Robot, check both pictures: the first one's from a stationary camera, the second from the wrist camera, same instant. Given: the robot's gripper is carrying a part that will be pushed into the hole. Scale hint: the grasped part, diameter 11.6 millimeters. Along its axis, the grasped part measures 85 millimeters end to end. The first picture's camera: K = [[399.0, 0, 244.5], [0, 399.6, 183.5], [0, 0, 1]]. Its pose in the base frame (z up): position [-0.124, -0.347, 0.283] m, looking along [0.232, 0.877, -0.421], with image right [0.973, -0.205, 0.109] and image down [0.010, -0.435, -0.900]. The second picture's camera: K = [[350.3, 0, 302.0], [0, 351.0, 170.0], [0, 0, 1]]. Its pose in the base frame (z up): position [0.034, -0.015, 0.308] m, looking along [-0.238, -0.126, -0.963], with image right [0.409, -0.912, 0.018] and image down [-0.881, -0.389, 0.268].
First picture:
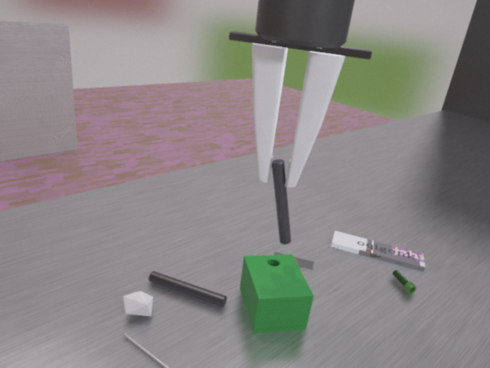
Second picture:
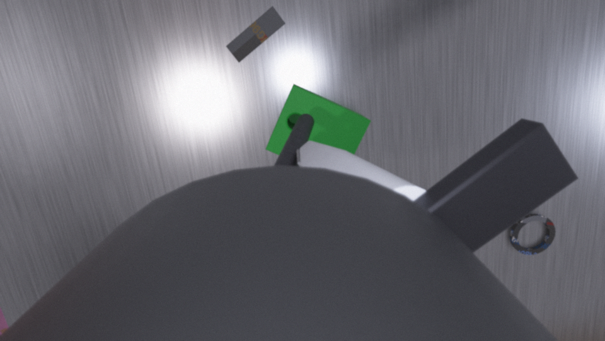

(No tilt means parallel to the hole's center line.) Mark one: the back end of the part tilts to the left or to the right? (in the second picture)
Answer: left
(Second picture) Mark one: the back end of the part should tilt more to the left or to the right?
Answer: right
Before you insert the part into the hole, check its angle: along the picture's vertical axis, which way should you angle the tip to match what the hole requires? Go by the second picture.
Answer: Down
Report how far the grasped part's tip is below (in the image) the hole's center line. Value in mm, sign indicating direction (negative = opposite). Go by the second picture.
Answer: -4
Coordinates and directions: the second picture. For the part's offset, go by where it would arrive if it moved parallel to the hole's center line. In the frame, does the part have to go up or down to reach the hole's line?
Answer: It has to go down in the frame.
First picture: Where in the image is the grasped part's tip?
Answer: [285, 241]
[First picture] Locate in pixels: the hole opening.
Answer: [273, 261]
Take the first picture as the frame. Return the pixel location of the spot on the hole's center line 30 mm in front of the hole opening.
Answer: [277, 237]
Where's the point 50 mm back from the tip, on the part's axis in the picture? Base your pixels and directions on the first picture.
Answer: [281, 196]
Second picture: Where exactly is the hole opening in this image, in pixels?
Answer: [295, 122]
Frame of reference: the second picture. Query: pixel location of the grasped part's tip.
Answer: [305, 121]
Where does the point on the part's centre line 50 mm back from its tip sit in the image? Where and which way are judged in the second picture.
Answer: [294, 149]
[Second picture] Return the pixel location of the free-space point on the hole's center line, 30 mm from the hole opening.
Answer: [295, 128]
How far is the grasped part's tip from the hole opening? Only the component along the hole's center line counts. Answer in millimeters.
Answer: 28 mm
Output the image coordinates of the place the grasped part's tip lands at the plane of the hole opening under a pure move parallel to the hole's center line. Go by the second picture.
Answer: [304, 116]
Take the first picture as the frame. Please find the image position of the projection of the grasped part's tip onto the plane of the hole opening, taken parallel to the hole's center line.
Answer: [281, 264]
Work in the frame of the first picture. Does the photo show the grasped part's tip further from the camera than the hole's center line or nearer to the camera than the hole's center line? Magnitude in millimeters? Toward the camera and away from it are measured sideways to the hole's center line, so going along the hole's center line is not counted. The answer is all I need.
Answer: nearer, 2 mm
